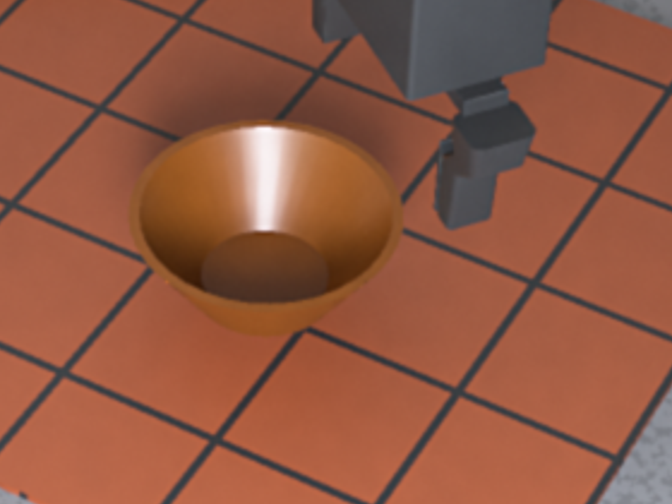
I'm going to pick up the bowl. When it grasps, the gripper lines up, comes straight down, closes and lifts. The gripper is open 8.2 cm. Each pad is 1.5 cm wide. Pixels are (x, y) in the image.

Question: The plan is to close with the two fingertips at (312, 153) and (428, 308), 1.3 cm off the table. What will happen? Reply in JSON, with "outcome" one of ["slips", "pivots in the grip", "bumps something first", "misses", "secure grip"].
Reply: {"outcome": "slips"}
